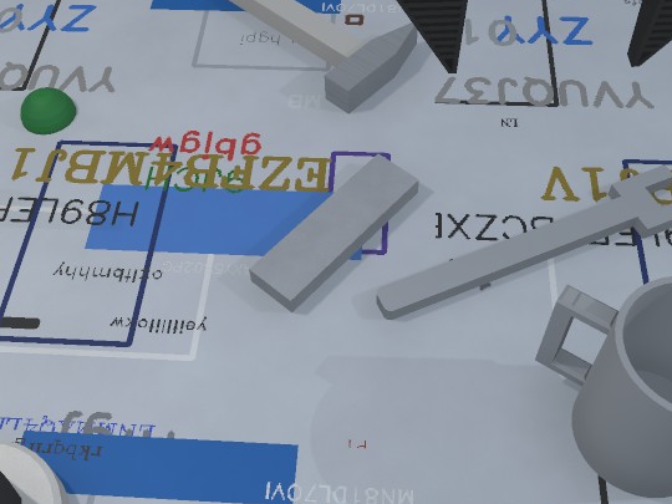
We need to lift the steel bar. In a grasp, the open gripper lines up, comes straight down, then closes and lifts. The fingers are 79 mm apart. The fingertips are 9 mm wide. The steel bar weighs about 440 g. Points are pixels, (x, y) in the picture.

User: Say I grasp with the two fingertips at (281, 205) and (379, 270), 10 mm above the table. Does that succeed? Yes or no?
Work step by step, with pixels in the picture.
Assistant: Way in: clear.
The fingers overlap it by 3 mm from their tips.
Width at the pads: 34 mm
Once gripped, the pads press on it head-on.
Weight: about 440 g
Center of mass: (337, 229), 10 mm horizontally from the middle of where it's gripped
The pads can hold that.
Answer: Yes
